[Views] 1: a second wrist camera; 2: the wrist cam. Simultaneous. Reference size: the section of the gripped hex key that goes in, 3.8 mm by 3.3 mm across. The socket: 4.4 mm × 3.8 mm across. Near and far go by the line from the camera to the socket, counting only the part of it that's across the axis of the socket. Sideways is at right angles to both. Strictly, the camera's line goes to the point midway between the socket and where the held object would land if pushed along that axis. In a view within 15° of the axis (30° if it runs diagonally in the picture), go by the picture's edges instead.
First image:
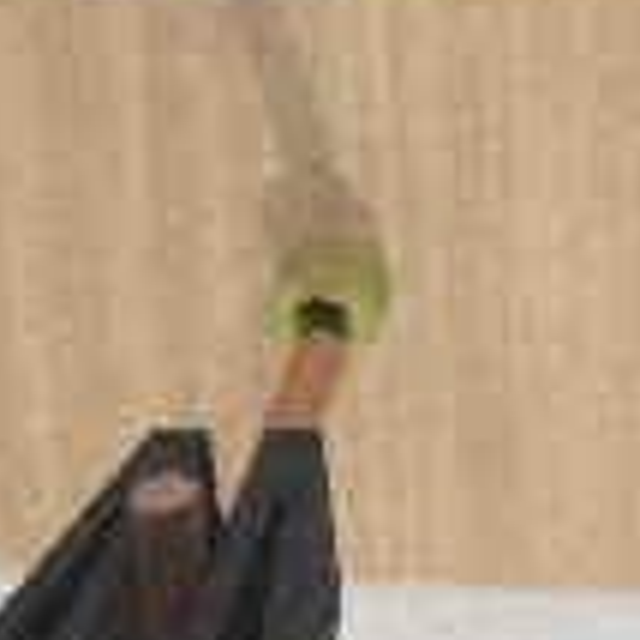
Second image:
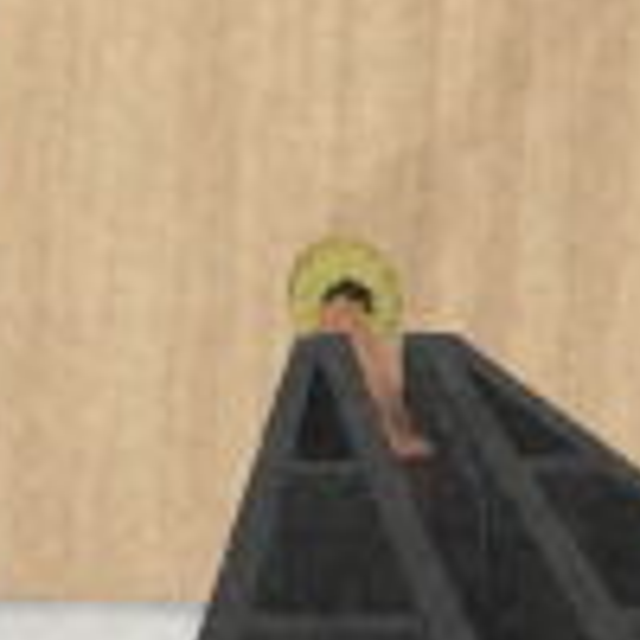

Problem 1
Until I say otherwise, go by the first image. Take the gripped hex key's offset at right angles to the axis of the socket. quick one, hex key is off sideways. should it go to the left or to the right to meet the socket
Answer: to the left
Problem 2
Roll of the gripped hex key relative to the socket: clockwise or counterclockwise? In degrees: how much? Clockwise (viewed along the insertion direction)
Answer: Unclear from this view: probably between 20 degrees clockwise and 10 degrees counterclockwise. I'd look again from closer, or from another side.
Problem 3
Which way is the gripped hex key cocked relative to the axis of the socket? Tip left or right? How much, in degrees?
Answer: 0 degrees
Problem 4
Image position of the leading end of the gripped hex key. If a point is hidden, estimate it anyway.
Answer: [323, 349]
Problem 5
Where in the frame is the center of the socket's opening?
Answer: [320, 323]
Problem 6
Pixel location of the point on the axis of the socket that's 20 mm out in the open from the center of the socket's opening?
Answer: [254, 486]
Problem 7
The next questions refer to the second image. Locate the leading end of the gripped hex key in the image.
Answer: [340, 319]
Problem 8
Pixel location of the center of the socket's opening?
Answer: [348, 306]
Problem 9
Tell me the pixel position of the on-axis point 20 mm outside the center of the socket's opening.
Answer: [379, 386]
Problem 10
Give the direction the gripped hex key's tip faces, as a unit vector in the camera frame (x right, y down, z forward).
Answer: [-0.09, -0.11, 0.99]
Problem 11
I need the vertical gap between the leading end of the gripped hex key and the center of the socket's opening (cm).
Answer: 0.35
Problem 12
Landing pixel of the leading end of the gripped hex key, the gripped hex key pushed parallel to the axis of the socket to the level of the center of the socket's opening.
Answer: [335, 306]
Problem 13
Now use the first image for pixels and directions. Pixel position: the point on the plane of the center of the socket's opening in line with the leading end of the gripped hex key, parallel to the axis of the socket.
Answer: [334, 324]
